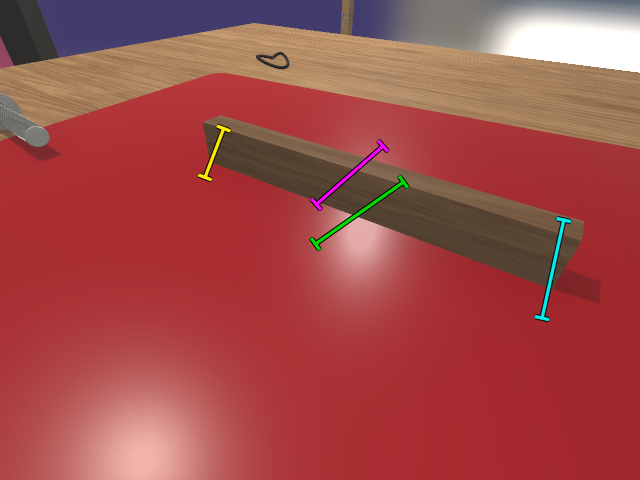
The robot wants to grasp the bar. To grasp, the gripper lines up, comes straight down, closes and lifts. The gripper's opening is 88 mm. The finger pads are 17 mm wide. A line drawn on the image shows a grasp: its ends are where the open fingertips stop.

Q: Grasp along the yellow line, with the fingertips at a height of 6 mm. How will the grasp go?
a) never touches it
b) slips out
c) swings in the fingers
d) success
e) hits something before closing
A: b

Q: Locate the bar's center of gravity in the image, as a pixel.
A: (352, 184)
